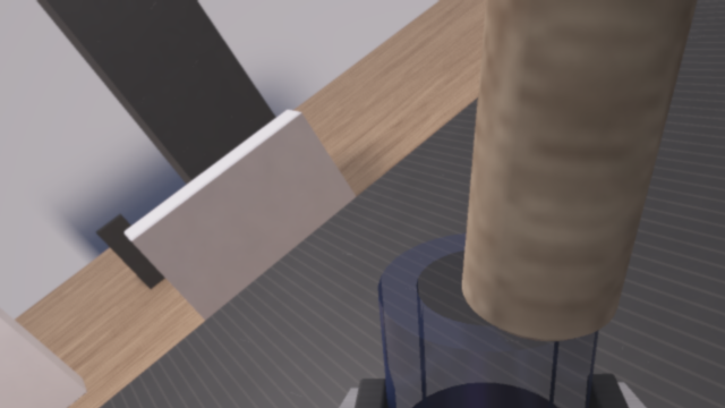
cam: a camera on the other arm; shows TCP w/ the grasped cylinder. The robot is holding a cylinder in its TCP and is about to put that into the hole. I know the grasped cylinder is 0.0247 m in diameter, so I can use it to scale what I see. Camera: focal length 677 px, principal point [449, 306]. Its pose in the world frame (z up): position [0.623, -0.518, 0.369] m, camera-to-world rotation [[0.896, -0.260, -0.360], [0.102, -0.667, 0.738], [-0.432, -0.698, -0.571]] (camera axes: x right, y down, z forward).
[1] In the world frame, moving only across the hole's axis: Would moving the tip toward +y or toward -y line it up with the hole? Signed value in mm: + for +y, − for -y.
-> 6
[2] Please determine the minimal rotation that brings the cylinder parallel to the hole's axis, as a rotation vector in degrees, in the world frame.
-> [-2, -4, 2]
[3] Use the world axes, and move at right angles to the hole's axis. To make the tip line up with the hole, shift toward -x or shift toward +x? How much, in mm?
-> -x, 8 mm
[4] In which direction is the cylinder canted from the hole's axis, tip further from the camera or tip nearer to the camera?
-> Further
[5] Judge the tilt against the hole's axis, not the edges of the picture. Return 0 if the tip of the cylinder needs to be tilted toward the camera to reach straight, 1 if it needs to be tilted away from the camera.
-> 0
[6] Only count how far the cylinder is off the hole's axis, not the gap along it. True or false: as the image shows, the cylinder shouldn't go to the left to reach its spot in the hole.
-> False
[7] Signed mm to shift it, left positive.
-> 8 mm
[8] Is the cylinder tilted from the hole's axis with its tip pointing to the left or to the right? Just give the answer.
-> Left
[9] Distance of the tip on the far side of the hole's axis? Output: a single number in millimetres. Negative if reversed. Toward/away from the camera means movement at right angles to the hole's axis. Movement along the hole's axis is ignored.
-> -6
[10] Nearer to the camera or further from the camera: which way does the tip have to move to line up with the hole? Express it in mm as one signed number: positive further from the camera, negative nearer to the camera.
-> 6
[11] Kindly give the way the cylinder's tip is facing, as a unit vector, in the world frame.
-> [-0.48, -0.10, -0.87]
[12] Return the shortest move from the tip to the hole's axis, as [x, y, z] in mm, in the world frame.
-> [-7.7, 6.1, 2.4]
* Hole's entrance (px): [489, 283]
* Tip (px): [537, 299]
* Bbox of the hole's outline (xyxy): [416, 248, 563, 325]
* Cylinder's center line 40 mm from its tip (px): [581, 43]
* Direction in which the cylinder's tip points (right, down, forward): [-0.06, 0.80, 0.60]
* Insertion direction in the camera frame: [0.01, 0.83, 0.55]
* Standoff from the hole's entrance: 1 mm
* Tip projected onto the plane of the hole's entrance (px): [537, 305]
